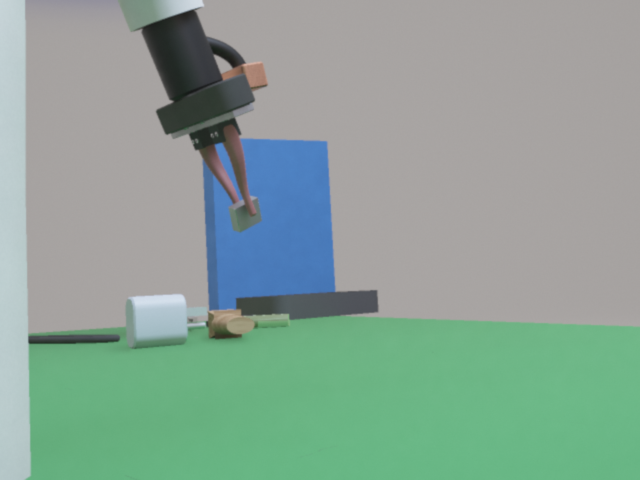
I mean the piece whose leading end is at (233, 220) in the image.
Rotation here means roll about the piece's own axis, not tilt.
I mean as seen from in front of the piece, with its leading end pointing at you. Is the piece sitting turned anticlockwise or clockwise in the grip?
Clockwise

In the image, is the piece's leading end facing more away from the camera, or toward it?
Toward

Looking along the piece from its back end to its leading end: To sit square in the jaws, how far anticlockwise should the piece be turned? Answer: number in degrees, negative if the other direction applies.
-18

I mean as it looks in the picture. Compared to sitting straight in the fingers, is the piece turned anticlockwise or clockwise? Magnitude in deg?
Clockwise, 18°
